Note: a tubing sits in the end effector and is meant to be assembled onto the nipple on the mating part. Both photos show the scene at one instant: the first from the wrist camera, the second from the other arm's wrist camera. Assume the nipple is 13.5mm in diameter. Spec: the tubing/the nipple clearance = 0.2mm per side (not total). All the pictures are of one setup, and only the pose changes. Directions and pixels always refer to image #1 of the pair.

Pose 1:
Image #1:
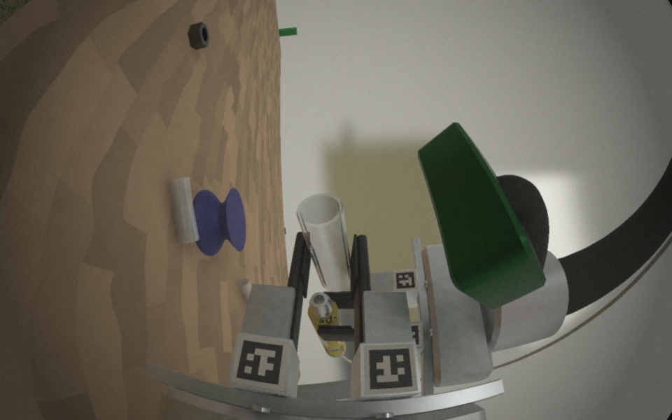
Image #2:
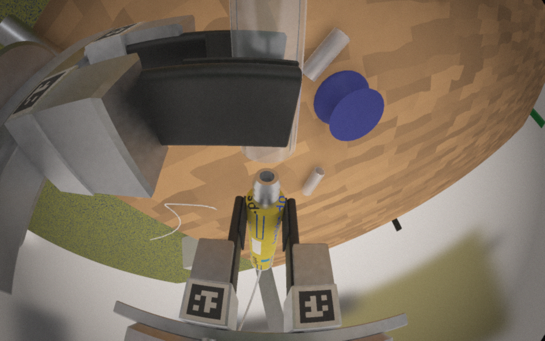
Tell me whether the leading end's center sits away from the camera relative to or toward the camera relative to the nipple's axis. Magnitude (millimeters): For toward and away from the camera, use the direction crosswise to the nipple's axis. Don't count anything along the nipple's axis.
Toward, 5 mm
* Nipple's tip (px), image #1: (319, 299)
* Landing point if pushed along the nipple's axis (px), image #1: (340, 301)
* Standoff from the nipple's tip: 28 mm

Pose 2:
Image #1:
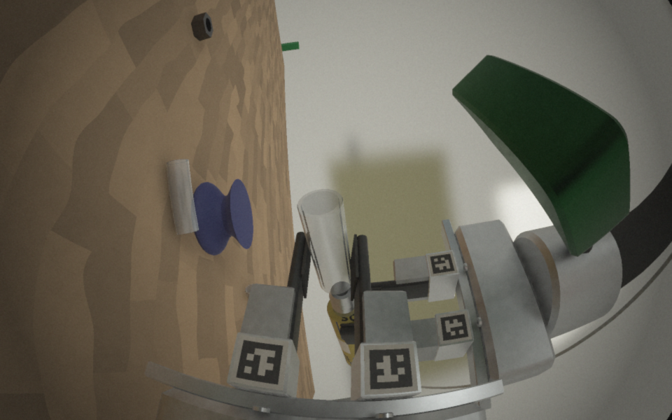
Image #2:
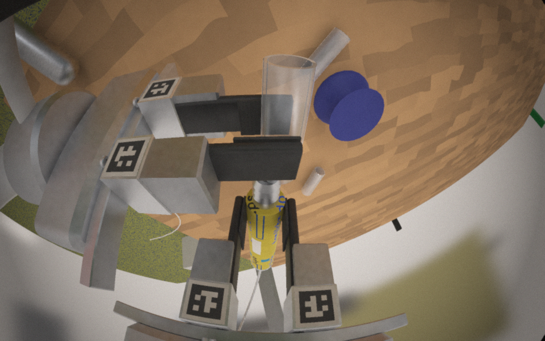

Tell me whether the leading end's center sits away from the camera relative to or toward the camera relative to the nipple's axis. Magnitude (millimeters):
Away, 6 mm
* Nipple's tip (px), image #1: (341, 290)
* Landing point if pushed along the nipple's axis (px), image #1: (336, 281)
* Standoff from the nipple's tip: 1 mm

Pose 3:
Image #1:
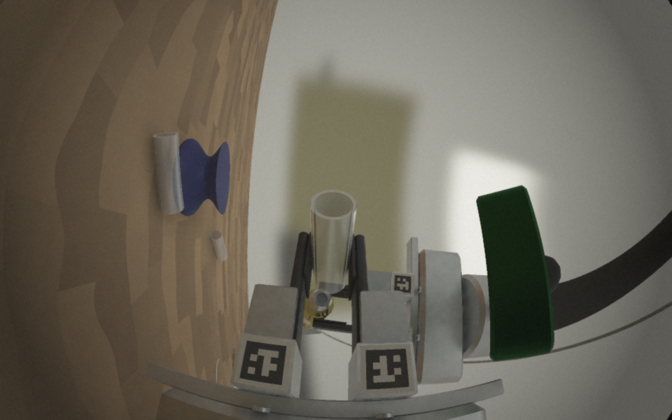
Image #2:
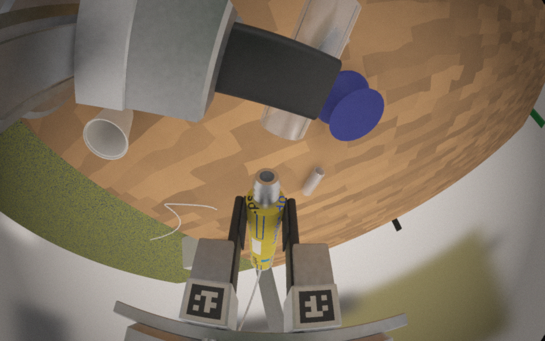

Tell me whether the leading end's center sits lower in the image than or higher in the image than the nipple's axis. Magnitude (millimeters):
Higher, 4 mm
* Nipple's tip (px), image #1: (321, 298)
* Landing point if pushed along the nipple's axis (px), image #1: (323, 291)
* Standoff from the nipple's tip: 26 mm

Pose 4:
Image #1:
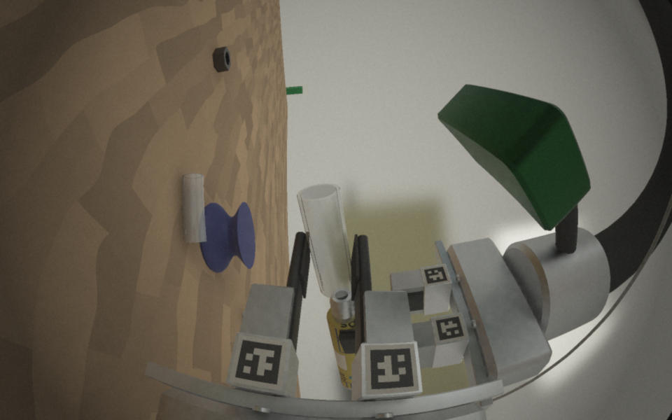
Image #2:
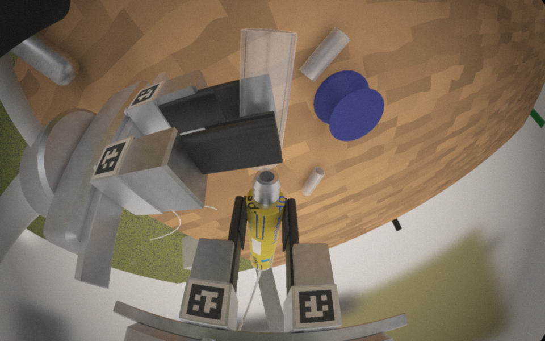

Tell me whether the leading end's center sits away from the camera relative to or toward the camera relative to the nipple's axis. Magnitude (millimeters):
Toward, 3 mm
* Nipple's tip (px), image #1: (341, 295)
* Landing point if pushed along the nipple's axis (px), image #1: (338, 299)
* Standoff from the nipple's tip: 10 mm
